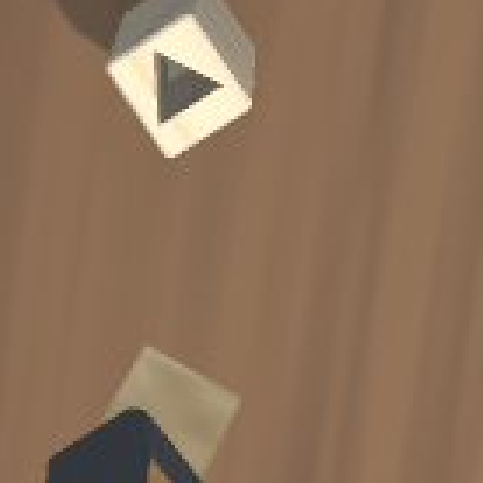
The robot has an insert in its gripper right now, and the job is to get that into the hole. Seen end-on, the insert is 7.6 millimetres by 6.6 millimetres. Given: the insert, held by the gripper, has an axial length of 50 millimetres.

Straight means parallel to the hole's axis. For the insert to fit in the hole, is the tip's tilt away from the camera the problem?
No

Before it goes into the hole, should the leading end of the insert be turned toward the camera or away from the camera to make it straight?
away

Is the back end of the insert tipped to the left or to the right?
left

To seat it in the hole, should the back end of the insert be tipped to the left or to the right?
right

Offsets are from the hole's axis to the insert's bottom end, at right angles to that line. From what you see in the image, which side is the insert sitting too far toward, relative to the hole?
The right

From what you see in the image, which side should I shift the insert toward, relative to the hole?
The left

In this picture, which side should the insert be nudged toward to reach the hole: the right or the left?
It should be nudged toward the left.
